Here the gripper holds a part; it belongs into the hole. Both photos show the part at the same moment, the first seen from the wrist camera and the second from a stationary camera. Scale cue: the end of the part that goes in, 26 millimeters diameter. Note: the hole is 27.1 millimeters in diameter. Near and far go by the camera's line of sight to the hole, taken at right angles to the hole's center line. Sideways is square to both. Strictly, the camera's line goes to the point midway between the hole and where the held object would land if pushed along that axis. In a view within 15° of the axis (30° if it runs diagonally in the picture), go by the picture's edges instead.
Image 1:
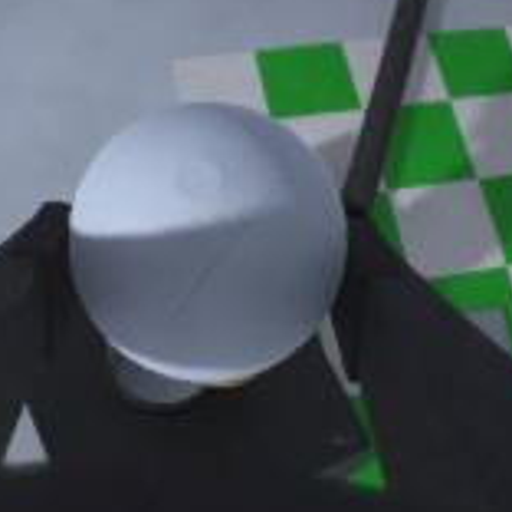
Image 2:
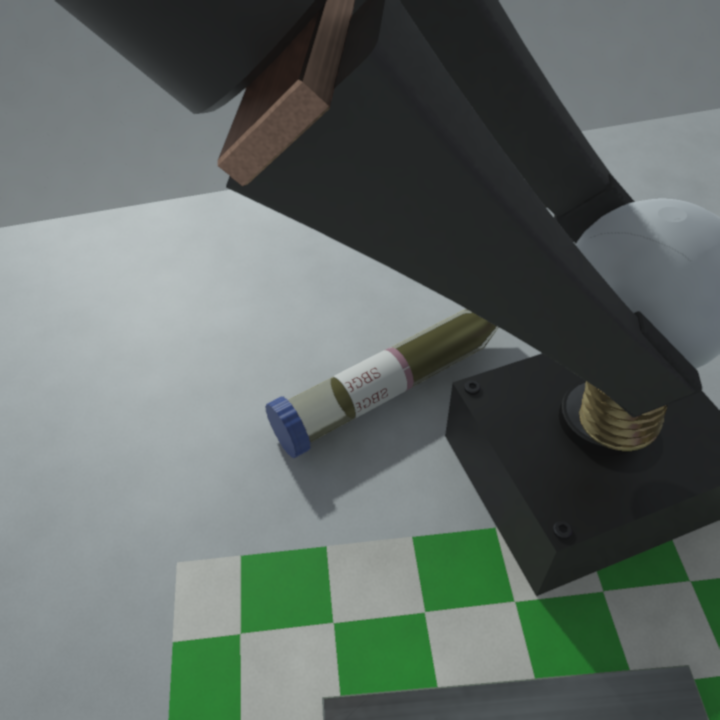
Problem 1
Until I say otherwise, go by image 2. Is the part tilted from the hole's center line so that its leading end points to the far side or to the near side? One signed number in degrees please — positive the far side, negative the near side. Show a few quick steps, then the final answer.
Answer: Leading end at (619, 421)
50 mm back along its center line: (648, 306)
If it were straight, that would be at (667, 317)
The difference has a component of 5.5 px to the far side
At about 2.45 px/mm, that's 5.5 / 2.45 = 2.2 mm
Its upper end leans asin(2.2 / 50) = 3° that way, so its leading end points to the near side
=> -3

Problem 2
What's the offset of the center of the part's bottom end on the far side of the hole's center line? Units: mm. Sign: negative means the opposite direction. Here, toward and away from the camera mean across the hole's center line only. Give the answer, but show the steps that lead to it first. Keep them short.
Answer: Image 2: leading end at (619, 421), hole at (605, 411)
Image 1: leading end at (223, 335), hole at (163, 350)
Let g be the gap along the axis, d the offset away from image 2's camera, and s the offset to the right in image 2
s ≈ 5.6 mm
In image 2 it looks -1.6 mm out along the axis: 0.64 g + 0.77 d - 0.01 s = -1.6
In image 1 it looks 14.0 mm across the axis (right is positive): -0.85 d + 0.52 s = 14.0
Solving: g = 13.3 mm, d = -13.0 mm
=> -13.0

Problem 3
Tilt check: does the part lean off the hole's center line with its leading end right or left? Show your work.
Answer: Leading end at (619, 421)
50 mm back along its center line: (648, 306)
If it were straight, that would be at (667, 317)
The difference has a component of 21.5 px left
At about 3.81 px/mm, that's 21.5 / 3.81 = 5.6 mm
Its upper end leans asin(5.6 / 50) = 6° that way, so its leading end points right
=> right

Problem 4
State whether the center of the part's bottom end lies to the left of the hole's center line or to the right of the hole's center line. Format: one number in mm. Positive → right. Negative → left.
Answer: +5.6
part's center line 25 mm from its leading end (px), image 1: (217, 299)
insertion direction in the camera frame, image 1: [0.02, 0.48, 0.88]
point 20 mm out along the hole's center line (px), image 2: (620, 375)
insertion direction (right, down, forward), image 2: [0.01, 0.65, 0.76]
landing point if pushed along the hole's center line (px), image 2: (608, 444)
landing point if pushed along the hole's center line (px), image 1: (221, 355)
